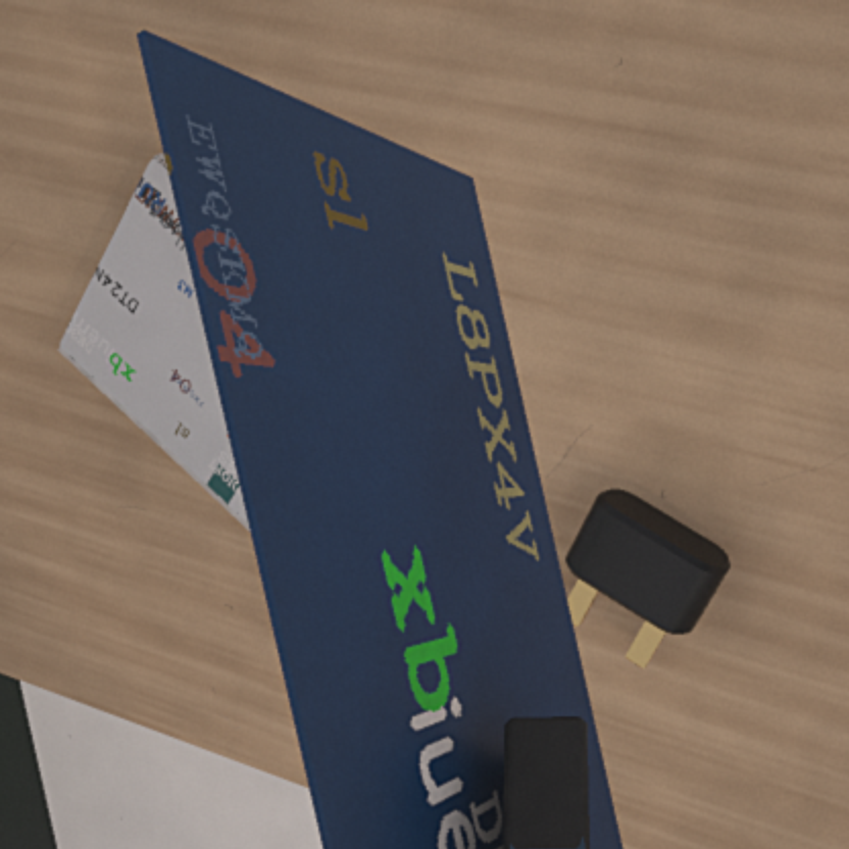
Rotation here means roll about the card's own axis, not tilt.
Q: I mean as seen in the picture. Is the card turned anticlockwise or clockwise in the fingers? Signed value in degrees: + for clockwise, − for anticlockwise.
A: -23.6
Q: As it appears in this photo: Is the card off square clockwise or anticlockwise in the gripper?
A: Anticlockwise
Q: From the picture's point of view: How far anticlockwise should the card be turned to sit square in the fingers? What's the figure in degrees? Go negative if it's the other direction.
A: -23.6
